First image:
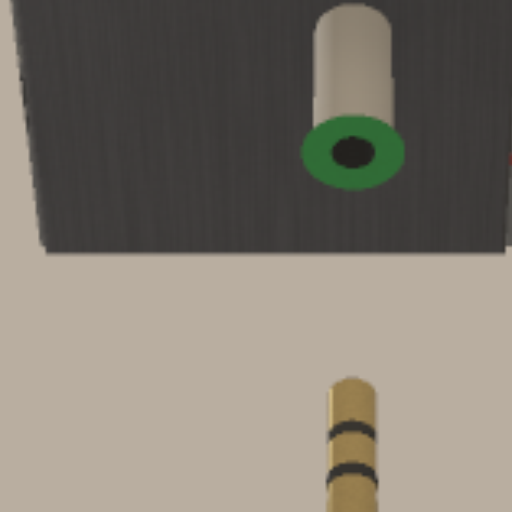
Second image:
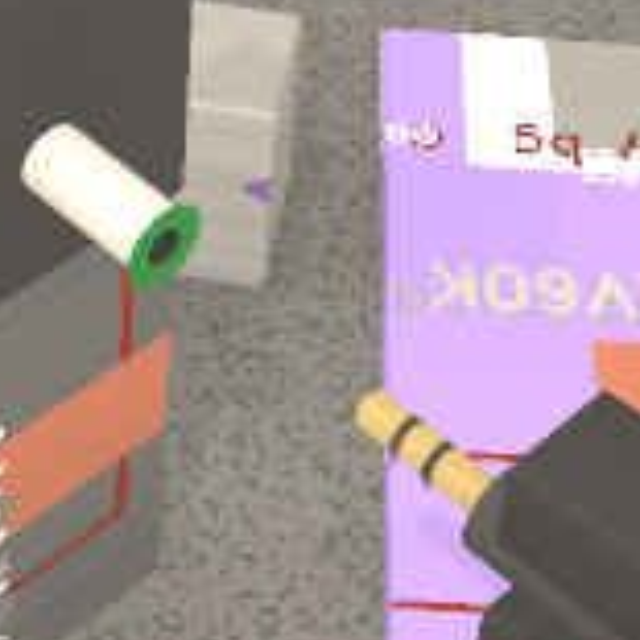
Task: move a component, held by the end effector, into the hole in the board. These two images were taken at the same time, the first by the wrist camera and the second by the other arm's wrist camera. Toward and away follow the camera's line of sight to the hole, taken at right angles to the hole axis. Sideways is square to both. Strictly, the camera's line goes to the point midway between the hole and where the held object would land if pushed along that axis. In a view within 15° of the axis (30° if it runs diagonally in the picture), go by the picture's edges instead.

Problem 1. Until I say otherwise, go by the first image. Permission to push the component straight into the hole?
Yes. It's lined up and straight, so guide it straight in.
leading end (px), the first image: (352, 388)
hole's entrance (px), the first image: (353, 152)
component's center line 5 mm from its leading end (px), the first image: (352, 445)
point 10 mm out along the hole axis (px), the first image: (353, 242)
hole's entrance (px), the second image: (164, 246)
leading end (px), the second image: (366, 404)
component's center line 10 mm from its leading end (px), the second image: (457, 476)
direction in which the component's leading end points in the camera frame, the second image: [-0.72, -0.46, 0.52]
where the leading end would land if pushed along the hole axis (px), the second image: (164, 245)
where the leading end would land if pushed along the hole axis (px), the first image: (352, 152)
